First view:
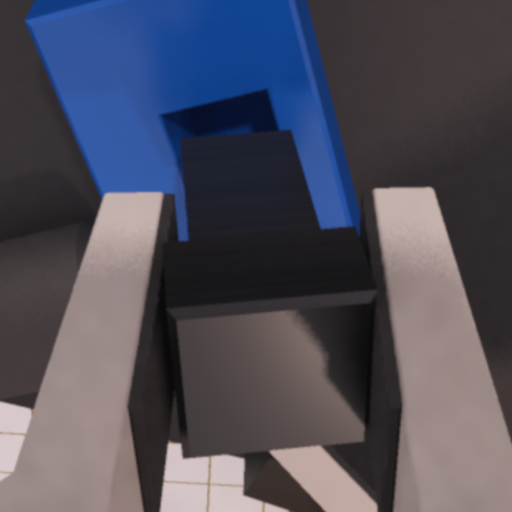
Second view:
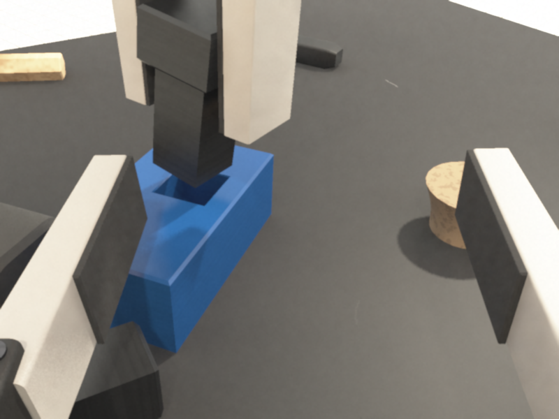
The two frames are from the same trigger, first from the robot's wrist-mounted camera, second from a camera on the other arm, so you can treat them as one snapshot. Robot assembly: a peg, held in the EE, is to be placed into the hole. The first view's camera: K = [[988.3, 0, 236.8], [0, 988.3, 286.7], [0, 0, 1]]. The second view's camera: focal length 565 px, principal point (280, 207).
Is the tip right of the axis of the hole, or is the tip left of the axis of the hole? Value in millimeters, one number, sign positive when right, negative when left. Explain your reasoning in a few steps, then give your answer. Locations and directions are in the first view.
Tip at (237, 178), hole at (228, 150)
Gap along the axis ≈ 7.2 mm
Pushed straight in, it lands at (238, 155)
Its miss has a component of 10.4 px right
Scale that way ≈ 6.15 px/mm
Offset = 10.4 / 6.15 = 1.7 mm
=> 1.7
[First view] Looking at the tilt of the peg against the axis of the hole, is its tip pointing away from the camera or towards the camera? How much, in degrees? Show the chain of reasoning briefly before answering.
If it were straight, the peg would be seen about 32° from end-on
It's seen about 30° from end-on
Its tail end leans 32 - 30 = 2° towards the camera, so its tip points away from the camera
=> away, 2°
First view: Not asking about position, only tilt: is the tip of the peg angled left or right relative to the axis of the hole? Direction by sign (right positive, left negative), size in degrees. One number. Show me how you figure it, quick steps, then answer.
Tip at (237, 178)
30 mm back along its center line: (258, 291)
If it were straight, that would be at (229, 297)
The difference has a component of 27.8 px right
At about 7.52 px/mm, that's 27.8 / 7.52 = 3.7 mm
Its tail end leans asin(3.7 / 30) = 7° that way, so its tip points left
=> -7
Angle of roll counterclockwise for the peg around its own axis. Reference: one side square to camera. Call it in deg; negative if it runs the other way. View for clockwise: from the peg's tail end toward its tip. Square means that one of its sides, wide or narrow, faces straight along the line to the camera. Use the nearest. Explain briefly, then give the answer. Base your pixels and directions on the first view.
Across its tip, its midline runs from (190, 182) to (283, 175)
Square to the camera, that would run from (191, 187) to (282, 170)
So it's rolled about 7° clockwise
=> -7
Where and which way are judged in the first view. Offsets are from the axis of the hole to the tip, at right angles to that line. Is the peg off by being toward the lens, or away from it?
Away from the lens, 0.8 mm.
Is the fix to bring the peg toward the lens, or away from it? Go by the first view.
Toward the lens, 0.8 mm.
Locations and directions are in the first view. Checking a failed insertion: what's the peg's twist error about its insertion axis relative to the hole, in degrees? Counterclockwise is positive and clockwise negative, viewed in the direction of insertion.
-14°
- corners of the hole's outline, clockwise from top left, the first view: (160, 116), (266, 90), (293, 183), (193, 205)
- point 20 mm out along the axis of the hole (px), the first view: (223, 219)
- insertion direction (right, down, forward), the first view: [0.03, -0.61, 0.79]
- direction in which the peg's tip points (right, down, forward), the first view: [-0.09, -0.59, 0.80]
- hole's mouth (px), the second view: (192, 184)
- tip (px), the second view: (192, 167)
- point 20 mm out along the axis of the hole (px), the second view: (188, 127)
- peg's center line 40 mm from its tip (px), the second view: (202, 42)
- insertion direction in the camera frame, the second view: [-0.04, 0.81, 0.58]
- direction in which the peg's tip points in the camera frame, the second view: [-0.16, 0.77, 0.61]
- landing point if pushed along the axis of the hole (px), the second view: (193, 187)
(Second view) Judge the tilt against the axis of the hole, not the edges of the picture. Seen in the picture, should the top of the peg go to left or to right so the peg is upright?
left
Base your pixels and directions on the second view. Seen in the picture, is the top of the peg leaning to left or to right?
right
